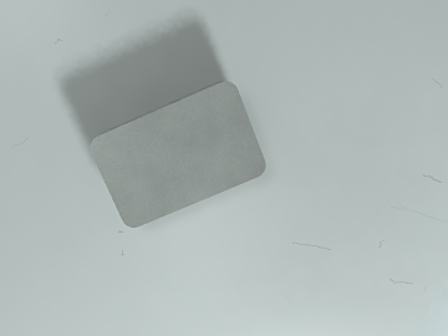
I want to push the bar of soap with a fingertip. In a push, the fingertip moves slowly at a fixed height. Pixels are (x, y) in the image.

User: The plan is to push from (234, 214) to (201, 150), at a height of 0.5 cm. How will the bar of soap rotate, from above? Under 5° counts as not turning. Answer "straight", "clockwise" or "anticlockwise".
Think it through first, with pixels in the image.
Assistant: In the image, it goes mostly up.
The center of mass is at (177, 153).
The push's line passes right of the center of mass.
Pushing up, right of the center of mass, turns it counterclockwise.
Answer: anticlockwise
